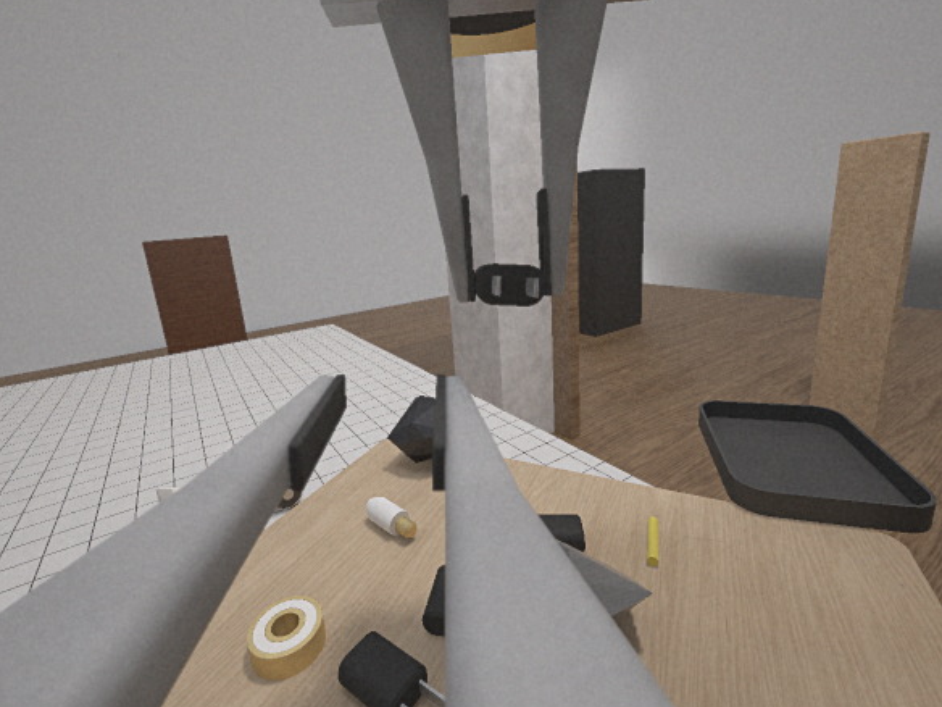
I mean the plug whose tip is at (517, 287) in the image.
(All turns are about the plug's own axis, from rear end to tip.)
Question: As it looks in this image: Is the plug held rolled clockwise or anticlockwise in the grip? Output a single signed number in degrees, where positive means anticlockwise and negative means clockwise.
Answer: -7
